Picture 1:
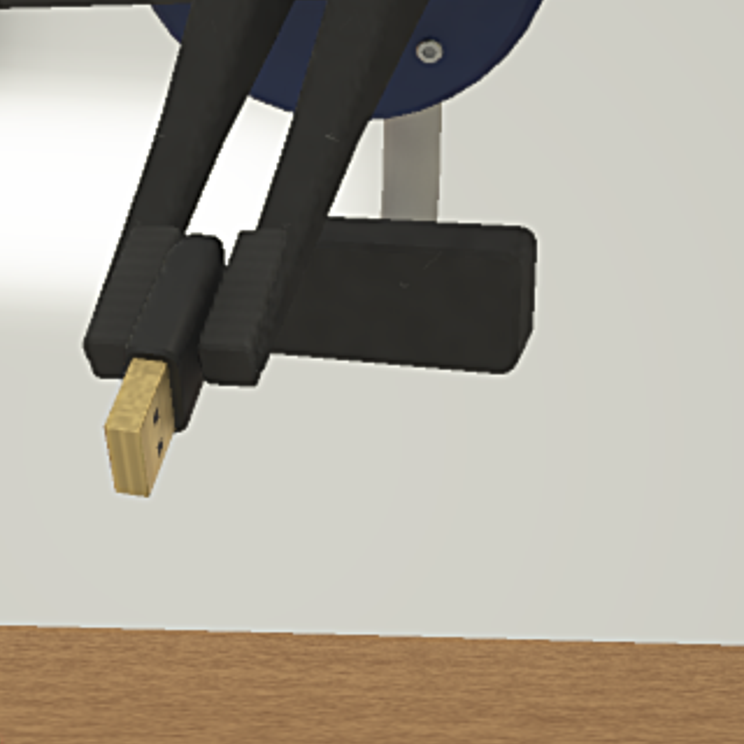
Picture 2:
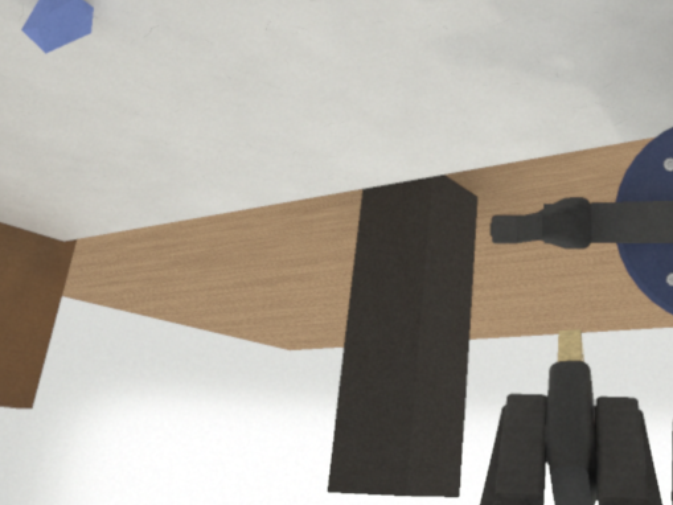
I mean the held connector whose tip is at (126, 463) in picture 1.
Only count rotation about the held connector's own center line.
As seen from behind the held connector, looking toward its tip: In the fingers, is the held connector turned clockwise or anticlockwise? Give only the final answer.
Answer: Anticlockwise

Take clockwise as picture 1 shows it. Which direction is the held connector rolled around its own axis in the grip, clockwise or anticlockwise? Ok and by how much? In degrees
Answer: Clockwise, 6.1°

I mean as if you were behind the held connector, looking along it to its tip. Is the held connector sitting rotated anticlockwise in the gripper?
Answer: Yes

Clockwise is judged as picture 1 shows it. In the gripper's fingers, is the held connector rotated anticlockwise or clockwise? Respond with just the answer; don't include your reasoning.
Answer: Clockwise
